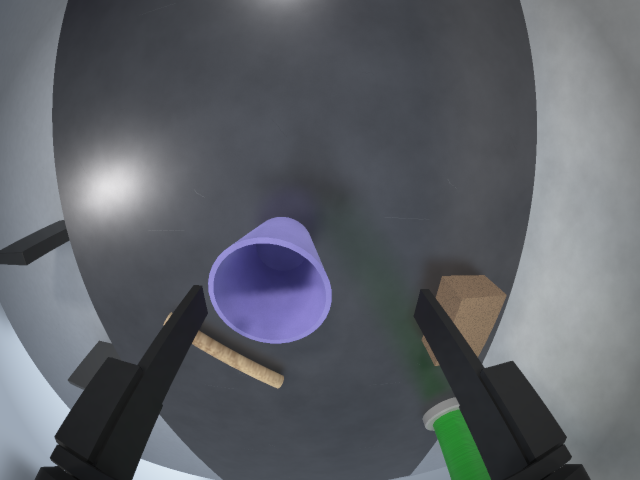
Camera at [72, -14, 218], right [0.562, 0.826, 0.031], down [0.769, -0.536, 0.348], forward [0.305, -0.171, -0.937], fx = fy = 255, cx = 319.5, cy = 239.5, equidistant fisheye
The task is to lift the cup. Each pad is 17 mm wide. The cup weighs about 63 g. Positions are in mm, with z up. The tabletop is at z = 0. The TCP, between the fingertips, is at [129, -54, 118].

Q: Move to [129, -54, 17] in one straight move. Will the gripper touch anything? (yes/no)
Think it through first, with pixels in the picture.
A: Path of the gripper's tip: [311, 304] to [311, 234]
Height above the table: 118 mm to 17 mm
After 31 mm, a finger hits the cup at [221, 260].
Answer: yes

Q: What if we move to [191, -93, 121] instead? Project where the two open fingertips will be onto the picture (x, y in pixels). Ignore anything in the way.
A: [237, 392] and [398, 391]

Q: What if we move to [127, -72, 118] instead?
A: [182, 310] and [384, 317]

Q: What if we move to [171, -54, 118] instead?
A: [258, 351] and [439, 345]

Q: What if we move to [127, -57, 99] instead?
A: [211, 279] and [399, 283]

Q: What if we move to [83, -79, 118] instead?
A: [123, 252] and [326, 260]

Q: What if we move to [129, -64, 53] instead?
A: [228, 256] and [373, 259]

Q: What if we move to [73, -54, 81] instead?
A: [170, 195] and [349, 195]
